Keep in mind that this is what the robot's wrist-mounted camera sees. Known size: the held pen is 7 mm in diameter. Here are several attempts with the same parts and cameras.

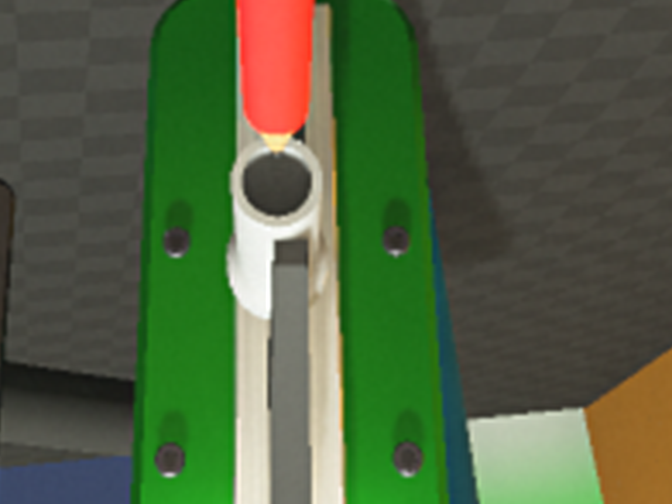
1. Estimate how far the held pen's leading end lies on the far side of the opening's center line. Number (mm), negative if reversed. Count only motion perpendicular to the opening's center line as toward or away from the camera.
0.0

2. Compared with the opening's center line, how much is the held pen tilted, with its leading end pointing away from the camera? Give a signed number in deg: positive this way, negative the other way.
0
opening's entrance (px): (276, 180)
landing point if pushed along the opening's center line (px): (276, 180)

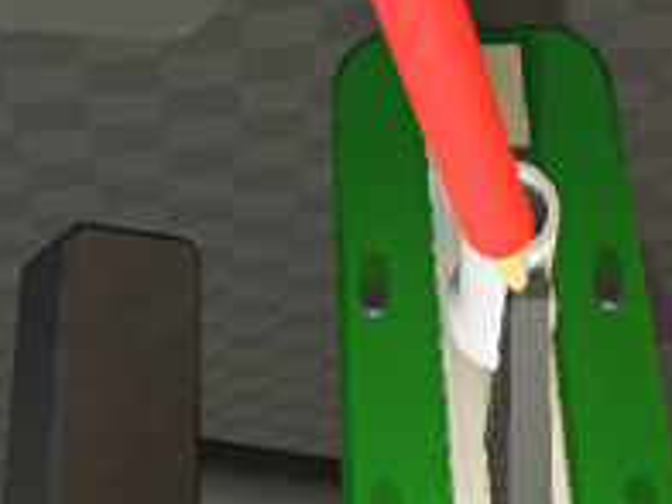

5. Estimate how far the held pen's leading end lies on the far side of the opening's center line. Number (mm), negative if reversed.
-10.1

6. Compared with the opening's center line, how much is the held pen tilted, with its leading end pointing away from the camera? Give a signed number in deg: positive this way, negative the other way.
-5
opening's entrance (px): (509, 207)
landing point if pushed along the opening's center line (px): (521, 304)

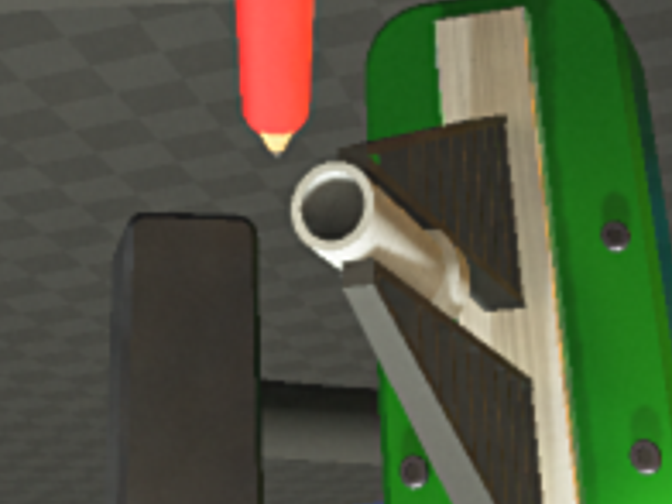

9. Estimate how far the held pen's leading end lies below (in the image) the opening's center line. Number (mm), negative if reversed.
-0.2
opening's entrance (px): (332, 206)
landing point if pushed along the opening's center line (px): (336, 204)

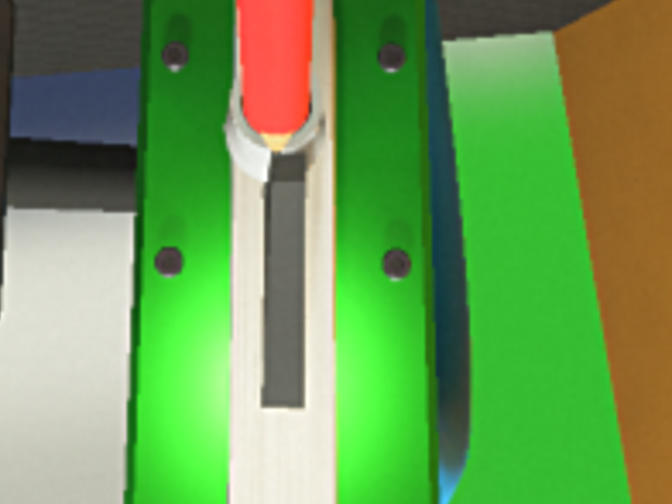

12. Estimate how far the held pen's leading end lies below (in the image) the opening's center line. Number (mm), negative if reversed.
6.2

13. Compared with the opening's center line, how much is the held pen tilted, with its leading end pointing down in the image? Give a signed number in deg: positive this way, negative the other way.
14
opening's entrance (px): (276, 101)
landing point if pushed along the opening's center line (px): (276, 156)
